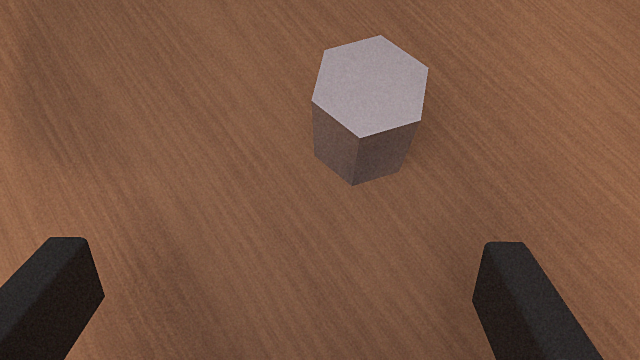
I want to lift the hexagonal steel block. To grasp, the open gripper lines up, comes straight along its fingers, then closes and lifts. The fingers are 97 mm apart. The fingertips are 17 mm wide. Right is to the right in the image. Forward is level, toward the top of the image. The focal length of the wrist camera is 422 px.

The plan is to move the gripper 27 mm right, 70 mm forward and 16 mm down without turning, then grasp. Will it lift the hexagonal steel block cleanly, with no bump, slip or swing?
Yes
